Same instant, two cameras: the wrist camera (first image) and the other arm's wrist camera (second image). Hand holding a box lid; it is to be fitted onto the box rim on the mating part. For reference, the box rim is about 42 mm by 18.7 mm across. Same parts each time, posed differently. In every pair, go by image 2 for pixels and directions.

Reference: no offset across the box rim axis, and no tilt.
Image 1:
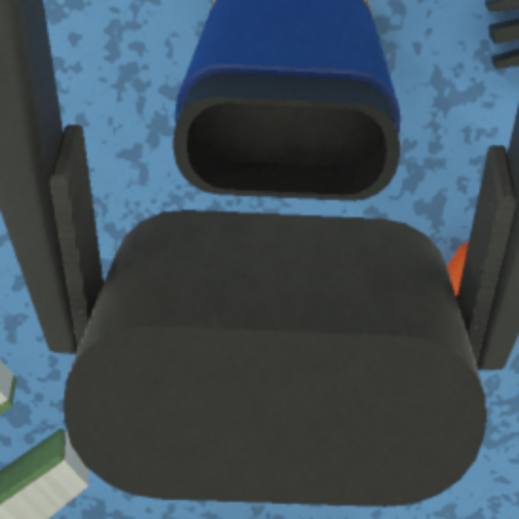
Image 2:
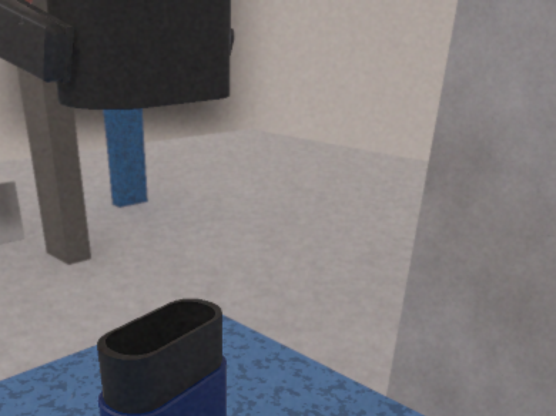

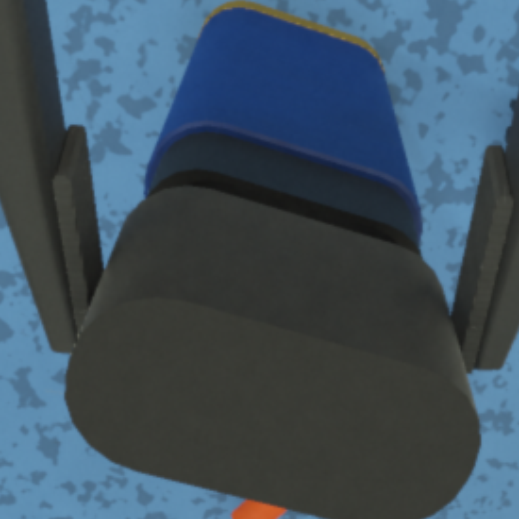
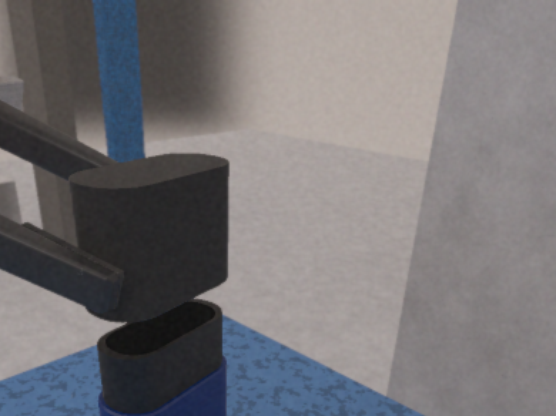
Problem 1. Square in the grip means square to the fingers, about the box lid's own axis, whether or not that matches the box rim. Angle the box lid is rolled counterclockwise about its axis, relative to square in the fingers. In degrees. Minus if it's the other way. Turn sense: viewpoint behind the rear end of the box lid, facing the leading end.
-15

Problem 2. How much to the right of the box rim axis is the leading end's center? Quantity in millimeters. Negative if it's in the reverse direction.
-0.1

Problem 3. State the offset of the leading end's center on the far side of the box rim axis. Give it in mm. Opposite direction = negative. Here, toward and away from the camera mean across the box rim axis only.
0.0

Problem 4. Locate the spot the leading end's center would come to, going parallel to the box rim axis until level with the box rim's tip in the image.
(163, 325)

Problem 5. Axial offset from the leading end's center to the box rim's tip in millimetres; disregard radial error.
11.3 mm

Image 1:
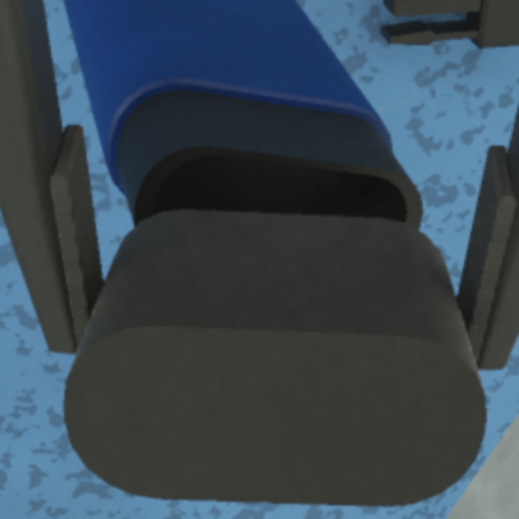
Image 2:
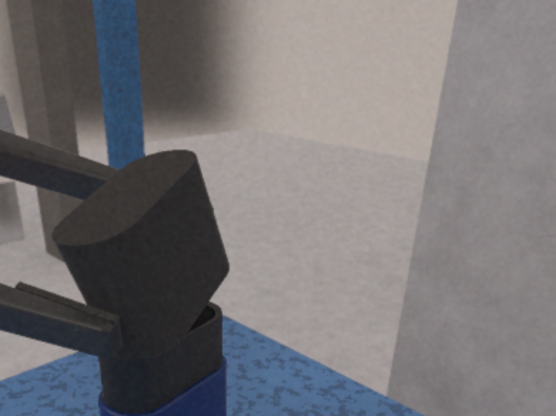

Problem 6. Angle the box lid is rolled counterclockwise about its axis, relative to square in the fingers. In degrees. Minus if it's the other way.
0

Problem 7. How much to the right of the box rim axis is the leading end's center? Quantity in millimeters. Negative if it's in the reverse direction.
2.9

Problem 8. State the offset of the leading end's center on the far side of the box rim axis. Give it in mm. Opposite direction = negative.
-5.0

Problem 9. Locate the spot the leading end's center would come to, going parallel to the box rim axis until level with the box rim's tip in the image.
(173, 333)

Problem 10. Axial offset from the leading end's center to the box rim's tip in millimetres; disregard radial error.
9.6 mm
